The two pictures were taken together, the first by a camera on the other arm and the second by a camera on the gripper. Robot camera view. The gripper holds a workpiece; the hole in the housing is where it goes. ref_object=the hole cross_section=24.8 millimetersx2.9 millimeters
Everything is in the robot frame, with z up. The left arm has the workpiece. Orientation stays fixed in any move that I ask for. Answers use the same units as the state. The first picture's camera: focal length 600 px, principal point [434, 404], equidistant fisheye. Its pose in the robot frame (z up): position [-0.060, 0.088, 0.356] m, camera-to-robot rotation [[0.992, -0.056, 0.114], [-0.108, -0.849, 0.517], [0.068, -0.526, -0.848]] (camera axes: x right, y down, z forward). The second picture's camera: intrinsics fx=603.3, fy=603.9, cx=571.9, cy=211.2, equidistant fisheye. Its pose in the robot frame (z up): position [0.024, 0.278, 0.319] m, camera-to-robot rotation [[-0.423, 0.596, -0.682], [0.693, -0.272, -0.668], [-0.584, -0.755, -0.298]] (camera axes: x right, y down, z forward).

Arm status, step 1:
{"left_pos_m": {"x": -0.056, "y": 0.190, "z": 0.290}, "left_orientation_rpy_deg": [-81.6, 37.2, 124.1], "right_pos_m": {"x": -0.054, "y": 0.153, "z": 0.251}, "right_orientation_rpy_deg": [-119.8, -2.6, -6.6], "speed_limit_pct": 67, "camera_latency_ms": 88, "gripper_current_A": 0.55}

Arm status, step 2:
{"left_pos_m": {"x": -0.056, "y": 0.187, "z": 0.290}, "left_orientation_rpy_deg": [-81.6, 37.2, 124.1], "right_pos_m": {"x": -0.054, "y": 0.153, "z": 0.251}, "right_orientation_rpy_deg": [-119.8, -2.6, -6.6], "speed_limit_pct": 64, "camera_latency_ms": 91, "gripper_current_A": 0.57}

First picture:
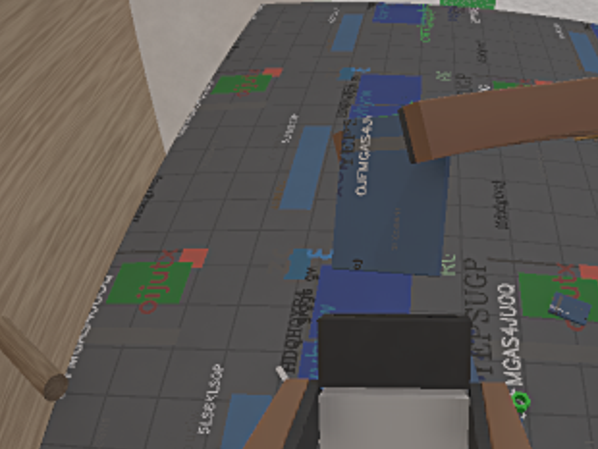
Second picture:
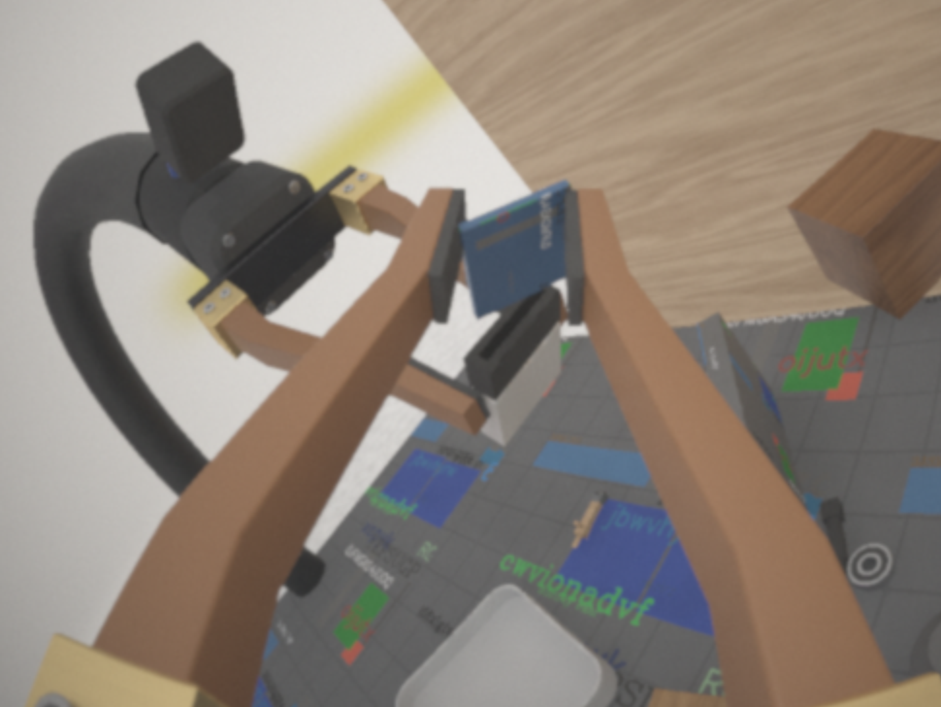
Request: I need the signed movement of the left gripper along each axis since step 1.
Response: {"x": 0.000, "y": -0.003, "z": 0.000}
